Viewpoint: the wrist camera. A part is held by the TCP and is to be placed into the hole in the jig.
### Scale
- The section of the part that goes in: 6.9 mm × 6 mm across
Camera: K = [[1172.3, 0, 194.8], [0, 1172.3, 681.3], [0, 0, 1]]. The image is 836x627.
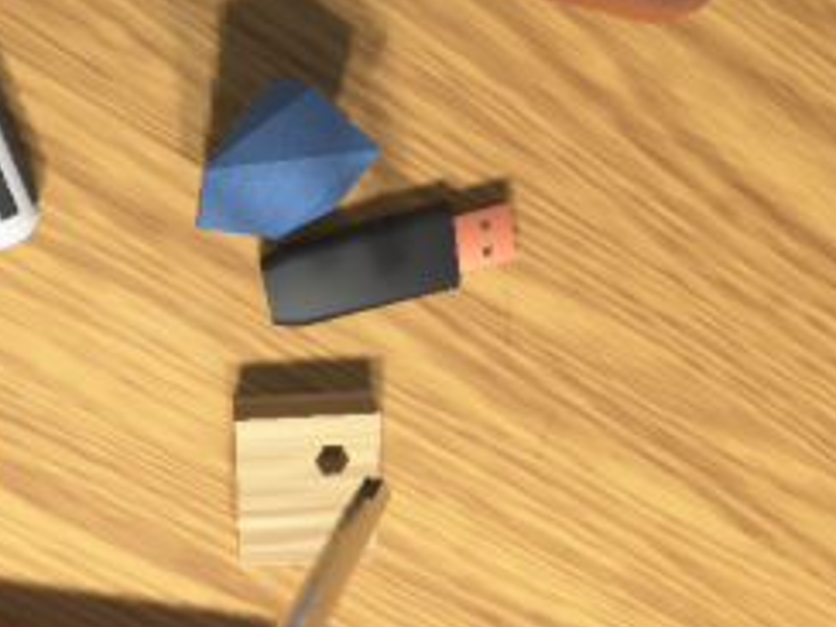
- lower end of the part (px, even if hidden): (374, 491)
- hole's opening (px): (332, 460)
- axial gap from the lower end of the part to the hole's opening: 42 mm
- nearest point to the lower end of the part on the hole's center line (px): (356, 548)
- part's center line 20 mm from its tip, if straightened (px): (390, 540)

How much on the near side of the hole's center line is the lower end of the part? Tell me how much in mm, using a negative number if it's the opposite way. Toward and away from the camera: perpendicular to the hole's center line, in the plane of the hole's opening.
10

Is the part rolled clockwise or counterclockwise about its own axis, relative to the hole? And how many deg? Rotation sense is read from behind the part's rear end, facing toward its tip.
Hard to tell from this view: somewhere between 25.0° clockwise and 3.0° counterclockwise. A closer look or another angle would help.

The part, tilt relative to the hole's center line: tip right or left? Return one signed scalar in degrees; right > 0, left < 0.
19.5

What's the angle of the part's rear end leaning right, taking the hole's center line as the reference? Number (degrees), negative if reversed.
-19.5
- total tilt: 20.4°
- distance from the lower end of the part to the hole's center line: 12 mm
